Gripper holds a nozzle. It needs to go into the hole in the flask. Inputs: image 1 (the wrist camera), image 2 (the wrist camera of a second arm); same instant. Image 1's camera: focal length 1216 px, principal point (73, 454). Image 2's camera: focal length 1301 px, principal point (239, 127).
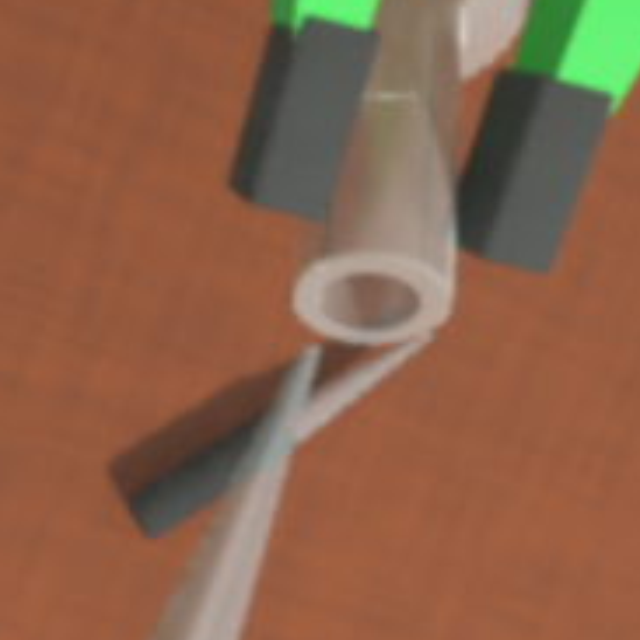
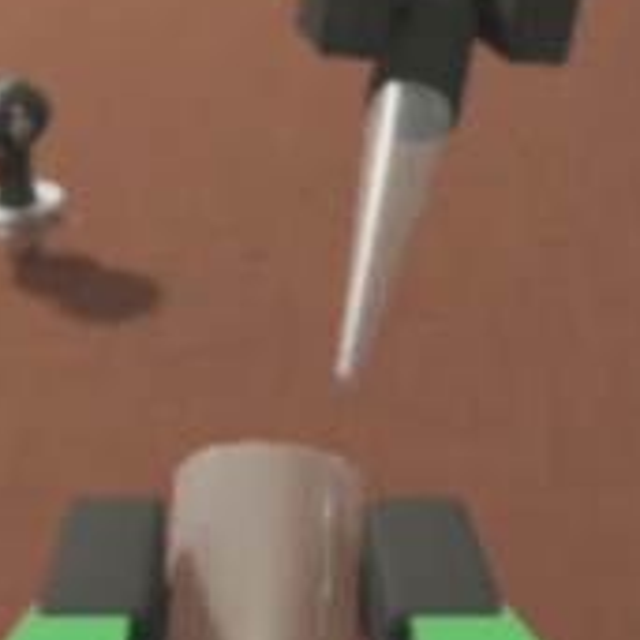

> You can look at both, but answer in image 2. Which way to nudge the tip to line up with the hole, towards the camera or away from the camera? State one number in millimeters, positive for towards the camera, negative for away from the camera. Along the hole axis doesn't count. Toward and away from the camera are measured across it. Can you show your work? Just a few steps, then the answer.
Image 2: tip at (346, 382), hole at (270, 477)
Image 1: tip at (310, 348), hole at (369, 303)
Let g be the gap along the axis, d the offset away from image 2's camera, and s the offset to the right in image 2
s ≈ 6.2 mm
In image 2 it looks 8.4 mm out along the axis: 0.94 g - 0.34 d + 0.01 s = 8.4
In image 1 it looks 4.6 mm out along the axis: 0.82 g + 0.52 d - 0.23 s = 4.6
Solving: g = 8.3 mm, d = -1.5 mm
=> -1.5
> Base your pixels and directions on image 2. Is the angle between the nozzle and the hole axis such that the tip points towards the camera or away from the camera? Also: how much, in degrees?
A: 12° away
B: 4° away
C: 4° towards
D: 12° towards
D
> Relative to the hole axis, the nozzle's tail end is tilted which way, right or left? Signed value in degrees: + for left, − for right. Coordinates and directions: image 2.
-11
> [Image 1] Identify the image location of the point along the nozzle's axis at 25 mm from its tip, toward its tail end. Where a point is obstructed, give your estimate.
(214, 588)
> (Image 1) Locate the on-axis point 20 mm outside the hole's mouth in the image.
(354, 481)
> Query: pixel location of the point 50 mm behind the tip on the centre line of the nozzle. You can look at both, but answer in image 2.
(429, 36)
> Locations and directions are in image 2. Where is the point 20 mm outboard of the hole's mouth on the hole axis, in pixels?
(281, 271)
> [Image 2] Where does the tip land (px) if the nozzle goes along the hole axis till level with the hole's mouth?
(344, 474)
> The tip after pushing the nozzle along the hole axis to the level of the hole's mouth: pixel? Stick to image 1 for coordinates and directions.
(318, 277)
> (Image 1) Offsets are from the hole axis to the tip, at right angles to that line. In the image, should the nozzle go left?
No
